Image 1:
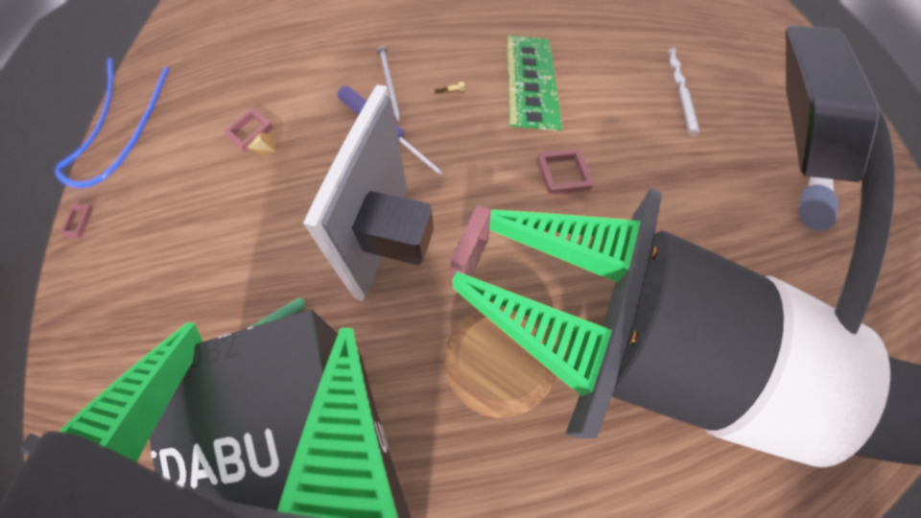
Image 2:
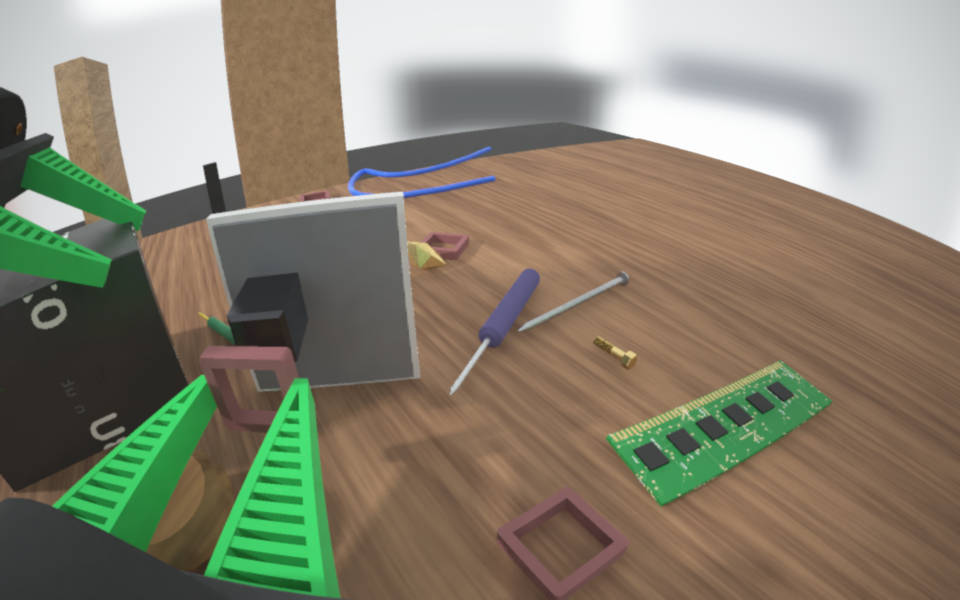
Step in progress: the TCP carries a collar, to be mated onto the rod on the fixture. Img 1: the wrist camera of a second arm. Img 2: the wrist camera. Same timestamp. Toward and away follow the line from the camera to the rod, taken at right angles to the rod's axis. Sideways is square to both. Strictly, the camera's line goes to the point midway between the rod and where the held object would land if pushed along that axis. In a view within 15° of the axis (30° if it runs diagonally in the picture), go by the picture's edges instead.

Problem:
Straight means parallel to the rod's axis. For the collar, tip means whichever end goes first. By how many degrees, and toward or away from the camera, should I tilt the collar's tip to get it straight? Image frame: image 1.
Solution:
4 degrees, toward the camera.
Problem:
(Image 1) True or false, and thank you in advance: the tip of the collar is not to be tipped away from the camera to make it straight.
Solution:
True
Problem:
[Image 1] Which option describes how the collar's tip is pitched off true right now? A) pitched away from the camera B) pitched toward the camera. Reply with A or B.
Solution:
A
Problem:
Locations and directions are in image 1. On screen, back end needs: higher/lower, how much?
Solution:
Higher, 8°
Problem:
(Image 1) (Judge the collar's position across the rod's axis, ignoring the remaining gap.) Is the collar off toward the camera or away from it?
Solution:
away
